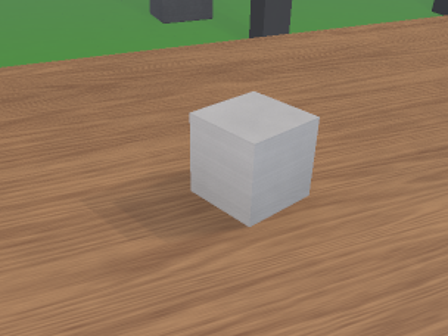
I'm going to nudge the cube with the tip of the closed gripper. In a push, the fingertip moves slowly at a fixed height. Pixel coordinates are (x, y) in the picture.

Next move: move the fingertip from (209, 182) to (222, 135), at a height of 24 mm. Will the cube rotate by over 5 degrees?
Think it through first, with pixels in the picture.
In the picture, it goes mostly up.
The center of mass is at (251, 155).
The push's line passes left of the center of mass.
Pushing up, left of the center of mass, turns it clockwise.
Answer: Yes.
